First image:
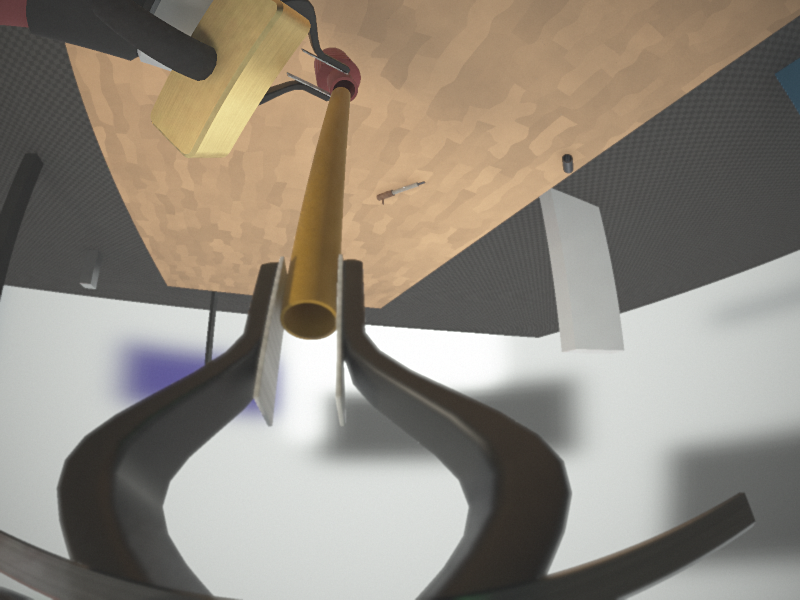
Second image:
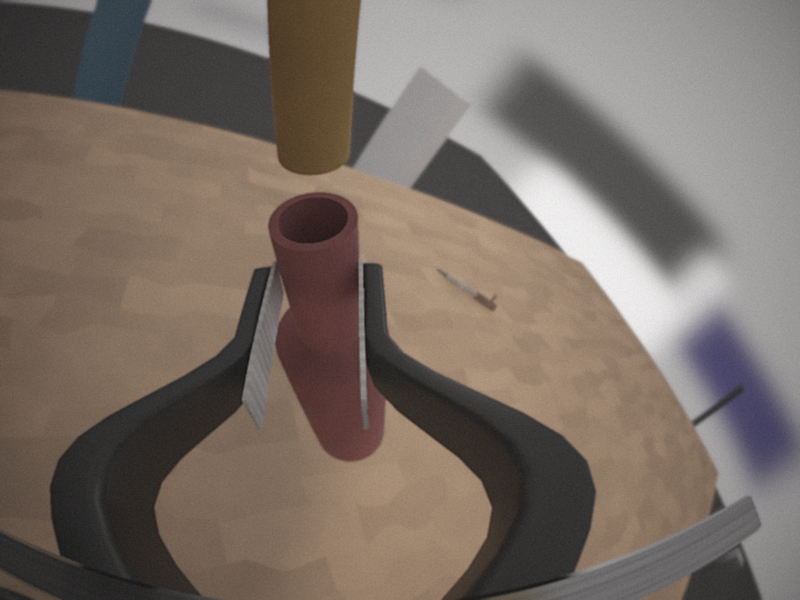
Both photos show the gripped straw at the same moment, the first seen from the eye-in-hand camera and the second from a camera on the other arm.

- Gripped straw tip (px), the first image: (340, 96)
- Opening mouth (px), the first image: (344, 90)
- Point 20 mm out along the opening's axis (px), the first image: (347, 98)
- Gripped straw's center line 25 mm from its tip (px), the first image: (338, 108)
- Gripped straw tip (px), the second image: (313, 152)
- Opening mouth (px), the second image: (312, 218)
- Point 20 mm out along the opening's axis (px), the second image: (299, 108)
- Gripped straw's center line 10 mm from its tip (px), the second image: (312, 89)
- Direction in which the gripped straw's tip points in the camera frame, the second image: [-0.13, 0.52, 0.84]
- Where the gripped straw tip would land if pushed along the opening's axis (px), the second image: (321, 228)
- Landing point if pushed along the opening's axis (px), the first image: (338, 90)
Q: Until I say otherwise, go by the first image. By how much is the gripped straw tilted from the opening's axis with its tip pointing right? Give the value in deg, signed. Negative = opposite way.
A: 7
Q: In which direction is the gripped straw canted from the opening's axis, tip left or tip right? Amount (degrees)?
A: 7° right
